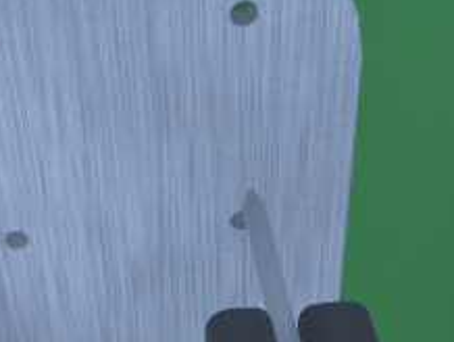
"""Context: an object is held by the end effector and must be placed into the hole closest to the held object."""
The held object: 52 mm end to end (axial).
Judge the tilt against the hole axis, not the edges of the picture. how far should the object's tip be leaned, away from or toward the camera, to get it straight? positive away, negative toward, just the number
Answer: -4°
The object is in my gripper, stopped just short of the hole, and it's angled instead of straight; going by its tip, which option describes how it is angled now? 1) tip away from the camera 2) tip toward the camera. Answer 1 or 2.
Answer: 1
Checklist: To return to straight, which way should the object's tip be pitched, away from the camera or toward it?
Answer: The tip should be pitched 4° toward the camera.
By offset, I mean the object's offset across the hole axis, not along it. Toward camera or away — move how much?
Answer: 9 mm away from the camera.
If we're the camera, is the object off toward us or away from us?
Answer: toward us
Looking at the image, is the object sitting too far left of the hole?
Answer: No
